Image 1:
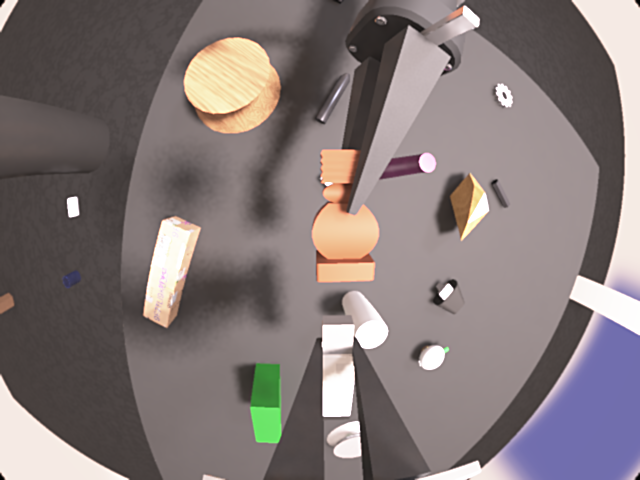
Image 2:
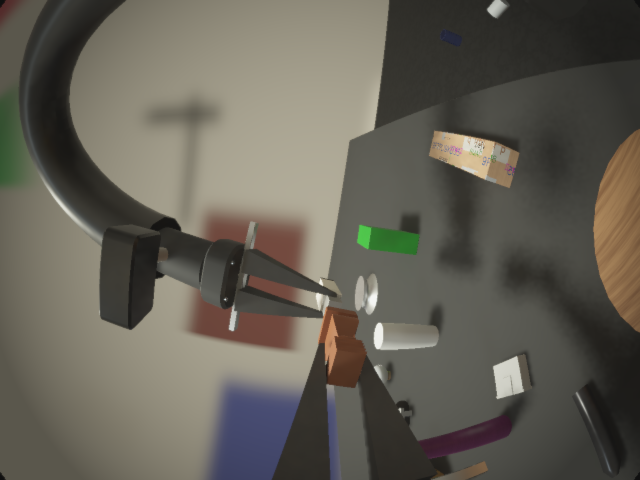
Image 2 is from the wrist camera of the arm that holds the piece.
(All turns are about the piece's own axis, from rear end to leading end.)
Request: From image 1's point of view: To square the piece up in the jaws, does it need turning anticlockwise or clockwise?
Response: anticlockwise
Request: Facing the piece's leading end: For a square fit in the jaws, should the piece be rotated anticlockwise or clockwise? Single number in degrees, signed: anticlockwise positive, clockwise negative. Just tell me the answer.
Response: -14
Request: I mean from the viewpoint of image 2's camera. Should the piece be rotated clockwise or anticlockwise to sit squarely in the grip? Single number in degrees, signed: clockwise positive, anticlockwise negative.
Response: -14
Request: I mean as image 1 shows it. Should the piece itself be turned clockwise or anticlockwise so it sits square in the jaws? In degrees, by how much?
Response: anticlockwise, 14°
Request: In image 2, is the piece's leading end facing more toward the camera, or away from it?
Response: away
